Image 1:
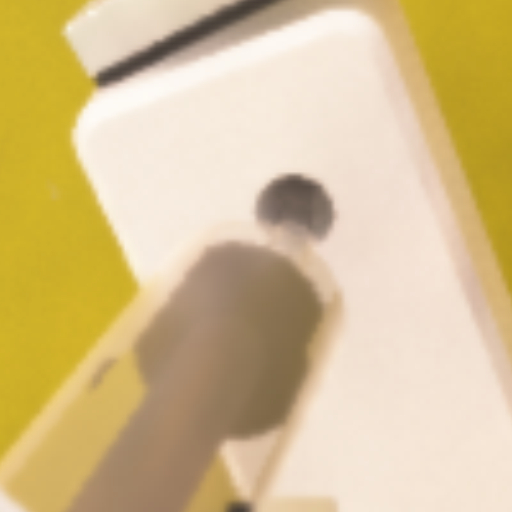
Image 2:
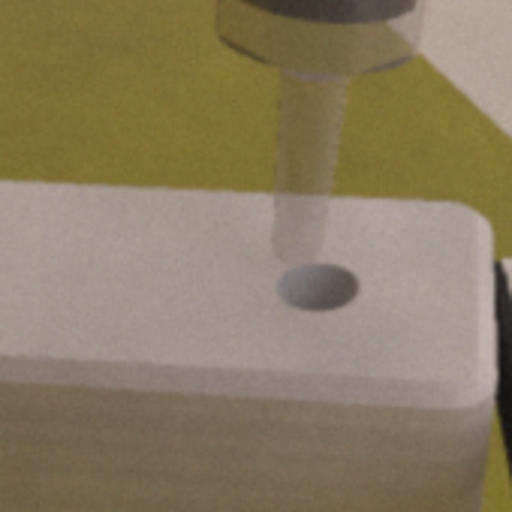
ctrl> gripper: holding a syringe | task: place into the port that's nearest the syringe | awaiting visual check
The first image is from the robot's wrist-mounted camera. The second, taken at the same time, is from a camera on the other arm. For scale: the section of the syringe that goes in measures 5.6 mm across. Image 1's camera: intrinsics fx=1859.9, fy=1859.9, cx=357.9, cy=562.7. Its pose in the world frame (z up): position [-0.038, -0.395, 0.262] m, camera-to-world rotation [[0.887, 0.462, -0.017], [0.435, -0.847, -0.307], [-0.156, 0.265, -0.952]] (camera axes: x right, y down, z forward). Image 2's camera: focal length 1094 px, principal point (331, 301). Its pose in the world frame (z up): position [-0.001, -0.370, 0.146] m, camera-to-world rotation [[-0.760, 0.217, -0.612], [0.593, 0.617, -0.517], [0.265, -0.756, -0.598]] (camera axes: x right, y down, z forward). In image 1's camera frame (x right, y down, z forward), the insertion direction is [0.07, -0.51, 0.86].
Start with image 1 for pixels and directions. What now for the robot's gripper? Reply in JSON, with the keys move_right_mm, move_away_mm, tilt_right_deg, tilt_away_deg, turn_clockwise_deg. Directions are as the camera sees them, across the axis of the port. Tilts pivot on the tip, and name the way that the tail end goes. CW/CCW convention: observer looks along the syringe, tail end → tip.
{"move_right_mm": -0.6, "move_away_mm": -2.0, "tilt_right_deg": 6, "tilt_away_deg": 3, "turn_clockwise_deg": 0}
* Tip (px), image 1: (291, 246)
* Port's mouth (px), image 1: (294, 213)
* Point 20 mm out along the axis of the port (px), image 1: (272, 294)
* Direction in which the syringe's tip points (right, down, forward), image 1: [0.14, -0.44, 0.89]
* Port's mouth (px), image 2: (317, 286)
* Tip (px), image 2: (296, 252)
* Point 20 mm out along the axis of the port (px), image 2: (314, 83)
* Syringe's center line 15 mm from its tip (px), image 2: (311, 97)
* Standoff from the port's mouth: 3.1 mm
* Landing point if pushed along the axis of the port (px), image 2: (297, 280)
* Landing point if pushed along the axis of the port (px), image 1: (294, 234)
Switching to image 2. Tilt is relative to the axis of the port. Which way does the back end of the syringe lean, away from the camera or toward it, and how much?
Away from the camera, 2 degrees.
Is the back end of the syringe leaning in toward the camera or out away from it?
away
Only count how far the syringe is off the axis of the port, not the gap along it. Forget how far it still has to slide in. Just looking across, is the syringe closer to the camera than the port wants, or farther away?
farther away
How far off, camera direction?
1.0 mm too far from the camera.
